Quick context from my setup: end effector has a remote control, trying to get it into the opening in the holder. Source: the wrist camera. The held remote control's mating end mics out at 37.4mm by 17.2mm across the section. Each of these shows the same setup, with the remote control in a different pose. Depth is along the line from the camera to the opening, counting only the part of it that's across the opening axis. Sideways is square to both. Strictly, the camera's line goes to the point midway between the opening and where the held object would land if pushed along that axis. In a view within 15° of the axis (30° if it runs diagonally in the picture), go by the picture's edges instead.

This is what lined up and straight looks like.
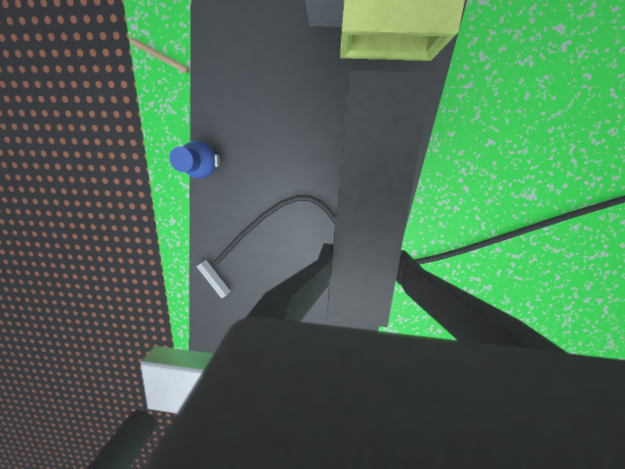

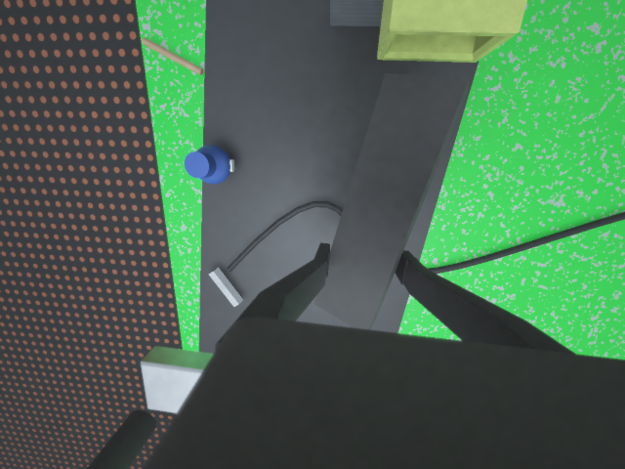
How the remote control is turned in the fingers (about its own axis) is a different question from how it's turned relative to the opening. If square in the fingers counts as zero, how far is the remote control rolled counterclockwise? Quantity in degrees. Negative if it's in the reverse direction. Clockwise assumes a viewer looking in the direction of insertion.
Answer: 27
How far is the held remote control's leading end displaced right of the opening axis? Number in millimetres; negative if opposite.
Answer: -2.4
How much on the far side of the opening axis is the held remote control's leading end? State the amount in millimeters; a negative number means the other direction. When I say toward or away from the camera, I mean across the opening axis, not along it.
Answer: 8.3
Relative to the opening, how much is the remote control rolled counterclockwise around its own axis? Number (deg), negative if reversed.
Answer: 27
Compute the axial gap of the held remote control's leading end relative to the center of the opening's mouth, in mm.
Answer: 11.3 mm

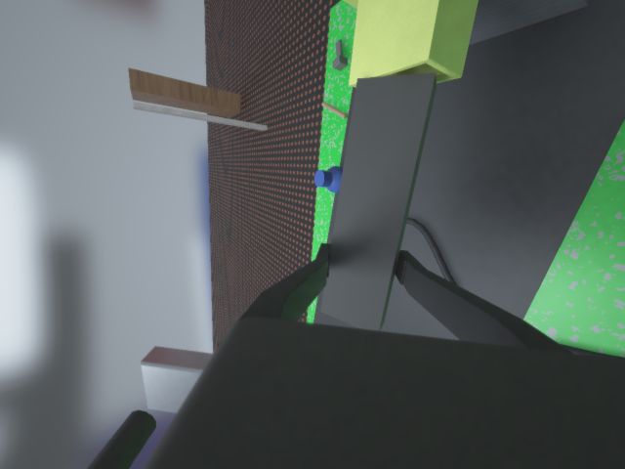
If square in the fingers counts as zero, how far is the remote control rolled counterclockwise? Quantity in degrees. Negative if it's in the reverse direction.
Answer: 24
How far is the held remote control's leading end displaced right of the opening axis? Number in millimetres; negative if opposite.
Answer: -1.5
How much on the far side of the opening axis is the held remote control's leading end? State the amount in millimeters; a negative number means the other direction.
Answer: -2.0
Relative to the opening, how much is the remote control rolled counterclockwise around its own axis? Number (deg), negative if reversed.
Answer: -27
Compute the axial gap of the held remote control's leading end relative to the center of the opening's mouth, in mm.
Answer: 1.0 mm

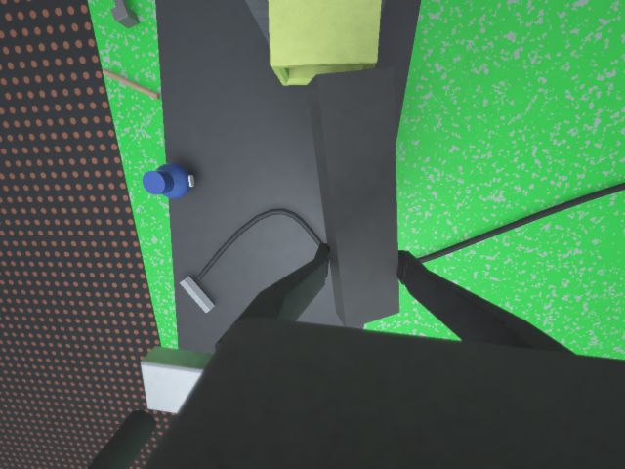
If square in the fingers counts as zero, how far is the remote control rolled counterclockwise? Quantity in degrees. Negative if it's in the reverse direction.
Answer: -21
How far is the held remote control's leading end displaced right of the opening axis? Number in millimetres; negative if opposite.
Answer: 12.2
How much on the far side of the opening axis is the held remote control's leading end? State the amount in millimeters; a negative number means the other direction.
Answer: -9.1
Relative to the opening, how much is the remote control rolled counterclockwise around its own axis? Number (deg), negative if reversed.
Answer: -20
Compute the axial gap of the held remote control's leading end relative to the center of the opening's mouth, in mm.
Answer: 3.6 mm

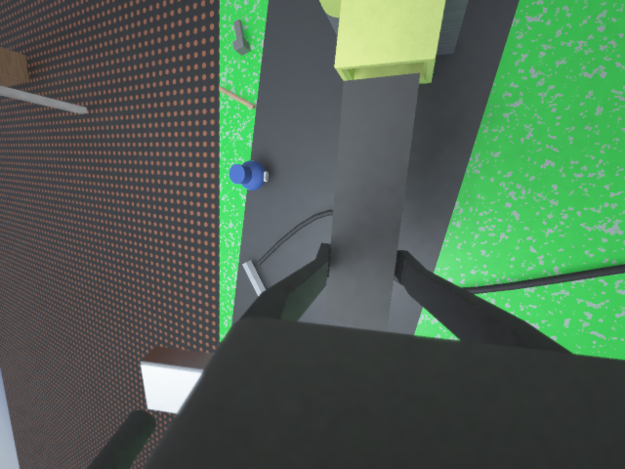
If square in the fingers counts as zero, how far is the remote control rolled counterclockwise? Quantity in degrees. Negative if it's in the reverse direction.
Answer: 17
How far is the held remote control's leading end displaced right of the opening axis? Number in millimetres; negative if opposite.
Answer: -0.8
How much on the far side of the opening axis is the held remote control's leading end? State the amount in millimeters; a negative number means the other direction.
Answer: -4.9
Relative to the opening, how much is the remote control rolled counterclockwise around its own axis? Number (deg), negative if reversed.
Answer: -2
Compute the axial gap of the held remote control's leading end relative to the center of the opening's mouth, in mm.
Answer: 6.0 mm
